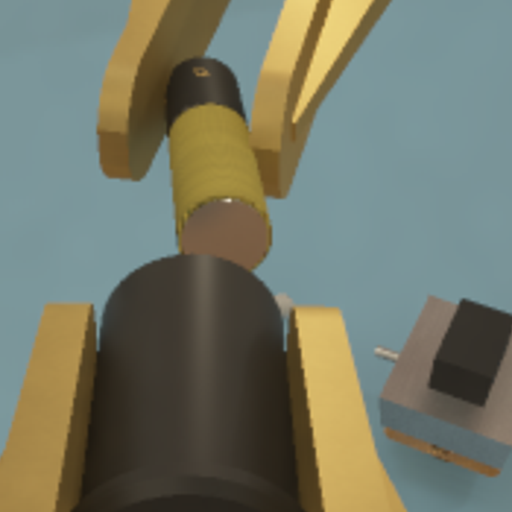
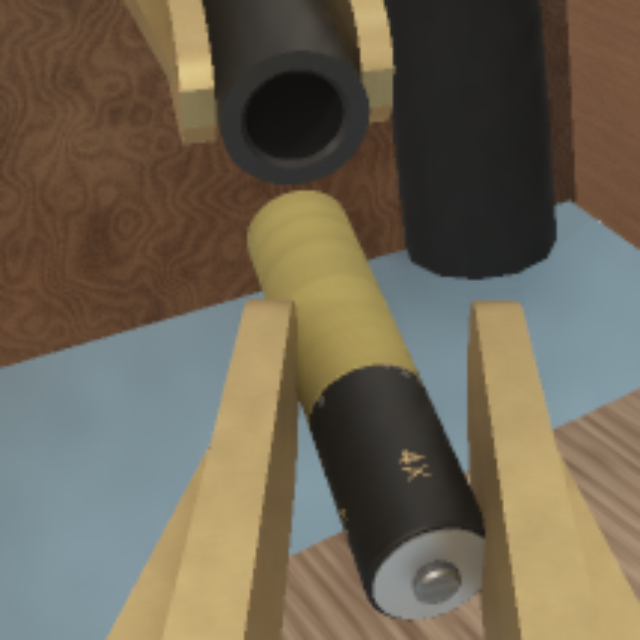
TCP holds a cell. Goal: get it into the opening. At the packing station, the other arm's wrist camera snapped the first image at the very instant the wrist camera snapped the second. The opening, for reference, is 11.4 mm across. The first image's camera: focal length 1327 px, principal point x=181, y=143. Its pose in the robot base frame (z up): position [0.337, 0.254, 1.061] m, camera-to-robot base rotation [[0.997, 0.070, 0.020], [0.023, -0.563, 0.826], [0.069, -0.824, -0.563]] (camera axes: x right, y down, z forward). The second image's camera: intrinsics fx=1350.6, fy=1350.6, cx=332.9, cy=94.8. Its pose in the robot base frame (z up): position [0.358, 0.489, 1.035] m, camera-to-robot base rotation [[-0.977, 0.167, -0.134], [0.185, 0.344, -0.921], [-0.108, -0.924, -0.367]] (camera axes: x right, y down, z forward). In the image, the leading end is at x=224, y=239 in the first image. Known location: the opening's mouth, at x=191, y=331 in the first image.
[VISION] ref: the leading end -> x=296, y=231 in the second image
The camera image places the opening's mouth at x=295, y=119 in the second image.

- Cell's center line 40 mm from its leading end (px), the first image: x=202, y=102
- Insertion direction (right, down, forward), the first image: [-0.01, 0.46, -0.89]
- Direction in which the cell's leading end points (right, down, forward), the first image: [0.05, 0.40, -0.92]
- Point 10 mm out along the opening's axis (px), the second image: x=311, y=163
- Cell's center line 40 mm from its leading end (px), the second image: x=417, y=534
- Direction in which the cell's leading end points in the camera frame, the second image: [-0.26, -0.50, 0.83]
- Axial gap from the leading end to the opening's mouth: 20 mm
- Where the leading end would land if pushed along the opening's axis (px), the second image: x=266, y=136
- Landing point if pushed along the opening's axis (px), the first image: x=228, y=347
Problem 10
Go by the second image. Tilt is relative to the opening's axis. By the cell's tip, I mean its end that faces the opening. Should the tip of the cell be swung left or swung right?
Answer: It should be swung right.
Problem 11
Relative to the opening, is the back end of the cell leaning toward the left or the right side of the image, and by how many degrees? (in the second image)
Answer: Toward the right side, 2 degrees
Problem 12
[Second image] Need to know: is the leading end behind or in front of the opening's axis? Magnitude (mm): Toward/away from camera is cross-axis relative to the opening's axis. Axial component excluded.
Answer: Behind, 1 mm
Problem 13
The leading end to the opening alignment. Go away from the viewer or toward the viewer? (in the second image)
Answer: Toward
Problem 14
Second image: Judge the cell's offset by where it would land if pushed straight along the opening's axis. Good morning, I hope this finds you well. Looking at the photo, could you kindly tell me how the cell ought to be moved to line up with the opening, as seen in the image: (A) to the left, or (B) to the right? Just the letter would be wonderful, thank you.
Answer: B
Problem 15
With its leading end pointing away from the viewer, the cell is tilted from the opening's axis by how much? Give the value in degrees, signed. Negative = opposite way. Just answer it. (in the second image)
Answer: -4
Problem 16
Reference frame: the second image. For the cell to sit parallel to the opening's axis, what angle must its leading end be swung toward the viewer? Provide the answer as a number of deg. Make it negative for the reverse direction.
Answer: -4
